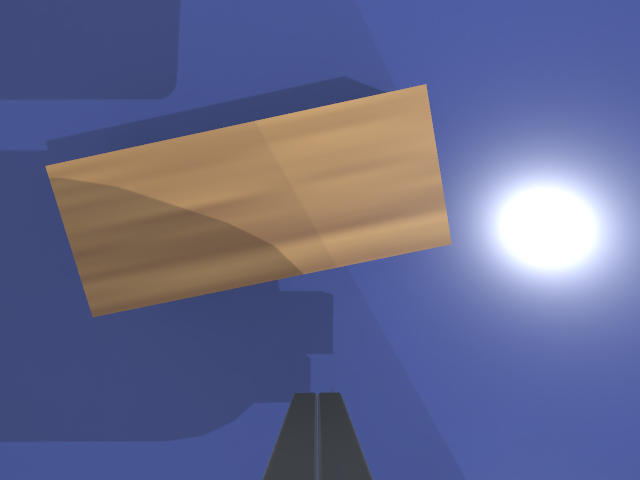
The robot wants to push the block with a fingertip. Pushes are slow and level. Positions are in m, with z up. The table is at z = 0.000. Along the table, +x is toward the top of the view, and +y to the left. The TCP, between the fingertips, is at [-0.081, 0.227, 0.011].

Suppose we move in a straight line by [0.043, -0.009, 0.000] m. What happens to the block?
It slides, and turns counterclockwise by about 25° (seen from above).

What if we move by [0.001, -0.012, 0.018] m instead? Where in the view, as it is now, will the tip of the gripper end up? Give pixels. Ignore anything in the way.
[390, 470]

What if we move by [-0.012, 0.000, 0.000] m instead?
[317, 468]
